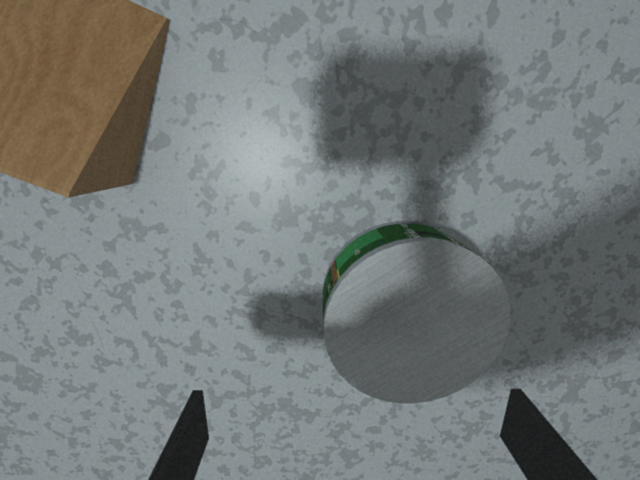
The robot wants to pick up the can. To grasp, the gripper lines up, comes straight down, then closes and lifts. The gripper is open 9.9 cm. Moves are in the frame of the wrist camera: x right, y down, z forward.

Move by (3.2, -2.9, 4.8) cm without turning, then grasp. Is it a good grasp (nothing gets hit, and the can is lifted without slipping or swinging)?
Yes

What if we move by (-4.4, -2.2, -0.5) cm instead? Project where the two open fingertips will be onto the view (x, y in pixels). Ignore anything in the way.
(59, 352) and (376, 351)

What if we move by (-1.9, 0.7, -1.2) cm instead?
(125, 462) and (463, 459)

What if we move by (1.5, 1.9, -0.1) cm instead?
(251, 475) and (552, 472)
